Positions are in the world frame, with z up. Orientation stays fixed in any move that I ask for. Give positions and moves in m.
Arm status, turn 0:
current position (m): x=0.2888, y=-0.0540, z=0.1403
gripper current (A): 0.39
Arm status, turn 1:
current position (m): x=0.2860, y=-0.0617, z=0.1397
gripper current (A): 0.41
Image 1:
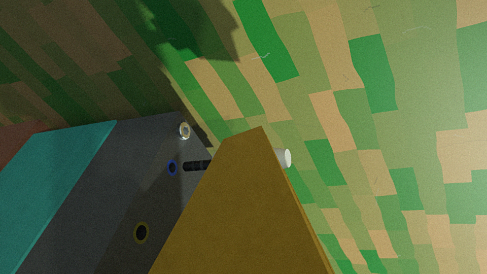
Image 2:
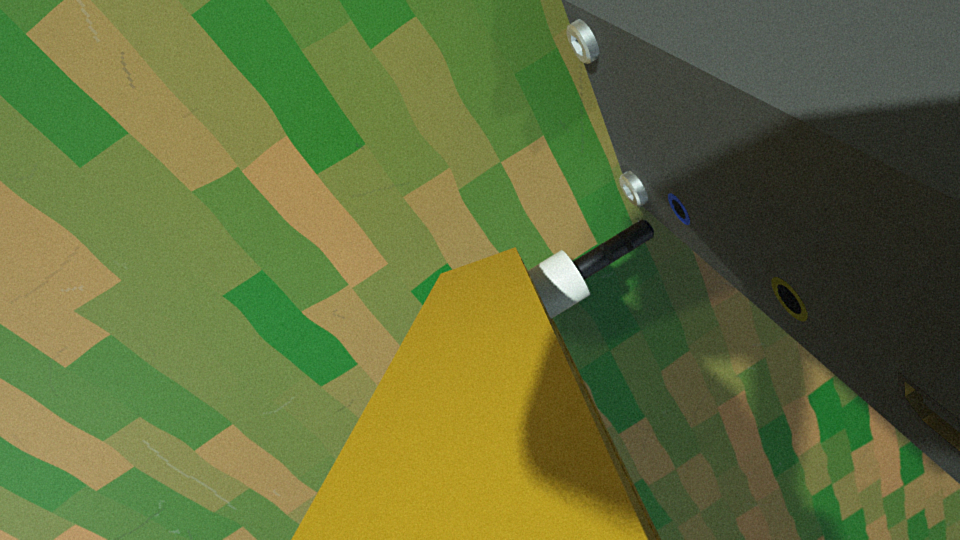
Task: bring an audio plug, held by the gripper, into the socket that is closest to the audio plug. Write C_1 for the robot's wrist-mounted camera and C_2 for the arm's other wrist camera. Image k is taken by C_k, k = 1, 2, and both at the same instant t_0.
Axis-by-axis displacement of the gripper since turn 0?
x=-0.0028, y=-0.0077, z=-0.0006
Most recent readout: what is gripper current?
0.41 A
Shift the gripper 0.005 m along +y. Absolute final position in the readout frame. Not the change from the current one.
x=0.2860, y=-0.0567, z=0.1397
